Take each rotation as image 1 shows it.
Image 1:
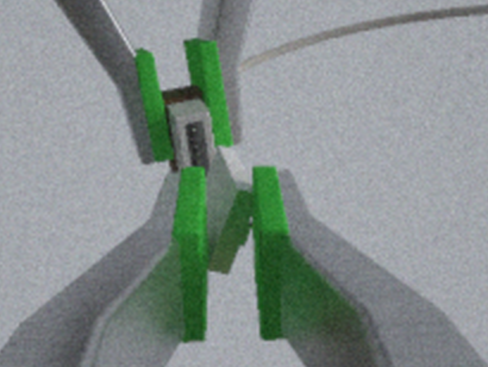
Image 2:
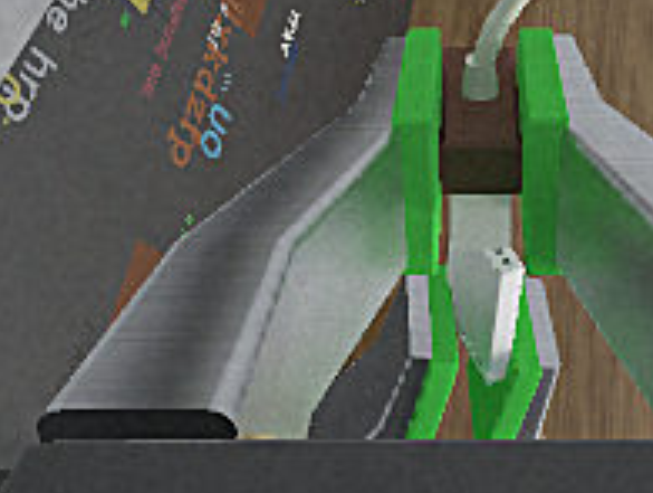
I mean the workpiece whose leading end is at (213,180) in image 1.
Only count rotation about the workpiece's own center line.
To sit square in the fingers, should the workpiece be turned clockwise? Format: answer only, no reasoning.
no
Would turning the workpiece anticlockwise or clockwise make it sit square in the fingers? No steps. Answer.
anticlockwise
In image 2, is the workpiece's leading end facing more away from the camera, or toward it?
toward
